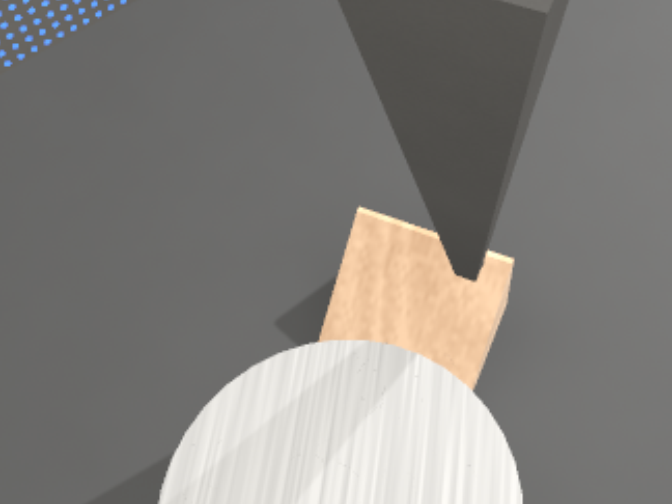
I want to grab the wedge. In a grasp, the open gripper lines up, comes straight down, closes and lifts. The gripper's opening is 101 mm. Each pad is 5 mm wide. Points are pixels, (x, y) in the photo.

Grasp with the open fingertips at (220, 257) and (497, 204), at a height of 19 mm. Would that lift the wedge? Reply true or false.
false
